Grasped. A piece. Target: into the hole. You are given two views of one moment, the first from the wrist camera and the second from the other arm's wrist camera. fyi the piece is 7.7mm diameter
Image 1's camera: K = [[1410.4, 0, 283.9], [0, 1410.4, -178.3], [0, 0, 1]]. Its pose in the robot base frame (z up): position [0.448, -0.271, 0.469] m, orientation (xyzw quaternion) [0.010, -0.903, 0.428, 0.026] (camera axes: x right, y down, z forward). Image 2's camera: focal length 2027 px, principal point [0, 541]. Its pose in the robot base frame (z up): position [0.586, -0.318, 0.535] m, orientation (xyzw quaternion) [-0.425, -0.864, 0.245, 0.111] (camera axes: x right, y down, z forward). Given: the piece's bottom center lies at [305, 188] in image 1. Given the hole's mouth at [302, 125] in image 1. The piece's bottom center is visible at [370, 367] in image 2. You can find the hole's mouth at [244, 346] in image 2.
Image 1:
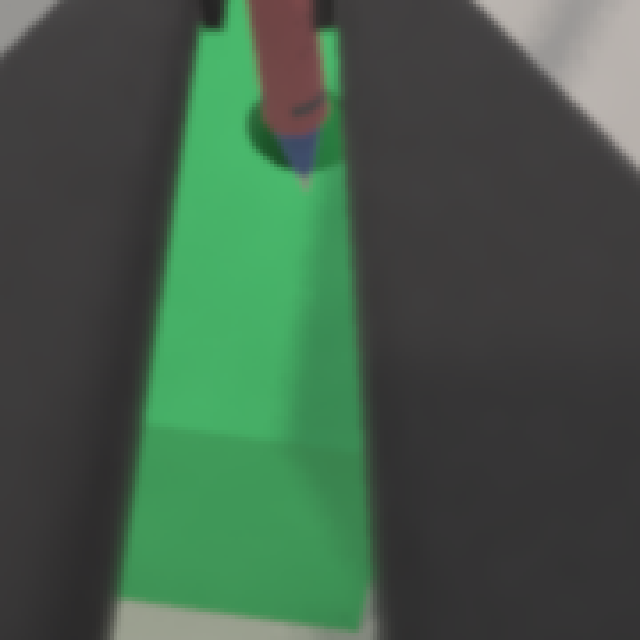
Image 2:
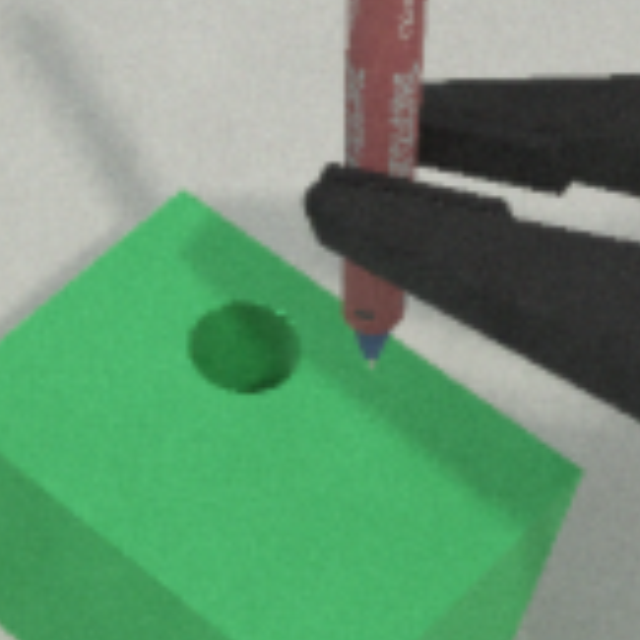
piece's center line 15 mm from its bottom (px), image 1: [295, 105]
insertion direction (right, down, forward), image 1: [-0.06, 0.77, 0.63]
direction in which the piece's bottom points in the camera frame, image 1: [0.09, 0.80, 0.60]
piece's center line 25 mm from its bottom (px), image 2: [375, 258]
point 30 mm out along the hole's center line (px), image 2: [266, 200]
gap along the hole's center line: 11 mm
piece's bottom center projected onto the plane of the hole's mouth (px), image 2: [358, 417]
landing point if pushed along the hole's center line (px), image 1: [300, 241]

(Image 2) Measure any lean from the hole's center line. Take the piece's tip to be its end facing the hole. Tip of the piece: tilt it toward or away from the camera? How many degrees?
Toward, 7°

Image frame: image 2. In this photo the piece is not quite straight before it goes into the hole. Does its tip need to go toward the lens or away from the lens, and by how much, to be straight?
Toward the lens, 7°

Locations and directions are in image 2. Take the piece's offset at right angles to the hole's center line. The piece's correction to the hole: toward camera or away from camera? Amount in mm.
Away from camera, 8 mm.

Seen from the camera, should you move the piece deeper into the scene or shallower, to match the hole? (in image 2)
Deeper

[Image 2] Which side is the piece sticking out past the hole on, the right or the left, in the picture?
right

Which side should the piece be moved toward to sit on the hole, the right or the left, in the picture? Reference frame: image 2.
left

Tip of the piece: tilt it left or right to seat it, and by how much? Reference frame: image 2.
Left by 6°
